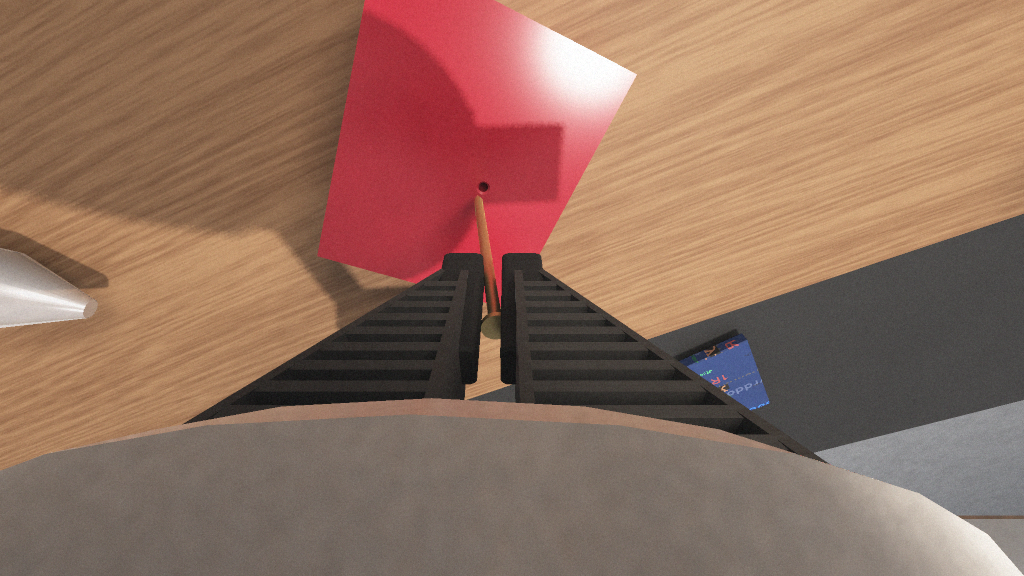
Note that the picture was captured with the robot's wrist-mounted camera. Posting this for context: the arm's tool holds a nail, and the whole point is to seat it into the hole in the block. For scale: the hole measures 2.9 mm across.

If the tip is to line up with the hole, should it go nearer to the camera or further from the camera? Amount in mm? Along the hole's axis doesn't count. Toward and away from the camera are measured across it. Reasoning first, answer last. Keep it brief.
Tip at [477, 195], hole at [483, 188]
Gap along the axis ≈ 0.2 mm
Pushed straight in, it lands at [477, 195]
Its miss has a component of 7.1 px further from the camera
Scale that way ≈ 3.22 px/mm
Offset = 7.1 / 3.22 = 2.2 mm
Answer: nearer, 2.2 mm
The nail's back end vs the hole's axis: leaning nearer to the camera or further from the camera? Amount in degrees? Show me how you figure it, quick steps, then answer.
Tip at [477, 195]
50 mm back along its center line: [491, 295]
If it were straight, that would be at [484, 300]
The difference has a component of 4.3 px nearer to the camera
At about 4.07 px/mm, that's 4.3 / 4.07 = 1.1 mm
Its back end leans asin(1.1 / 50) = 1° that way, so its tip points further from the camera
Answer: nearer, 1°
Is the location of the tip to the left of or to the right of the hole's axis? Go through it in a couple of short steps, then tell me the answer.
Tip at [477, 195], hole at [483, 188]
Gap along the axis ≈ 0.2 mm
Pushed straight in, it lands at [477, 195]
Its miss has a component of 6.3 px to the left
Scale that way ≈ 3.41 px/mm
Offset = 6.3 / 3.41 = 1.8 mm
Answer: left
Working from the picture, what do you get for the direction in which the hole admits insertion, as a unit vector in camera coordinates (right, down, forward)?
[-0.09, -0.59, 0.81]
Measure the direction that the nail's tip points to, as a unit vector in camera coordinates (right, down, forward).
[-0.12, -0.57, 0.82]
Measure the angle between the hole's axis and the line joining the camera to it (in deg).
23°
